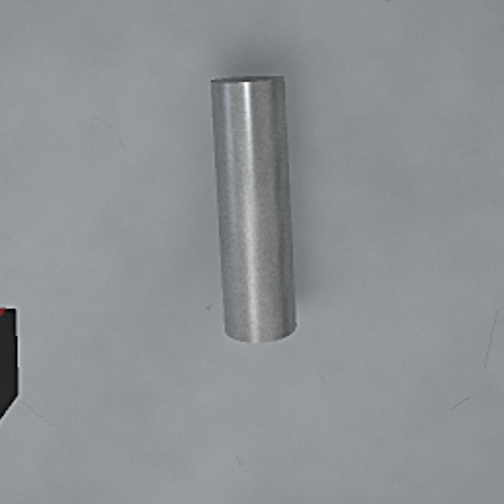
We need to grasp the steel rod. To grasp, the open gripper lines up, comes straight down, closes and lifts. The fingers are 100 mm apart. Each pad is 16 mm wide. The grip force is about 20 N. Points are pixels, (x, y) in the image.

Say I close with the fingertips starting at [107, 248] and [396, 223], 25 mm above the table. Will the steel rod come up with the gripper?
No.
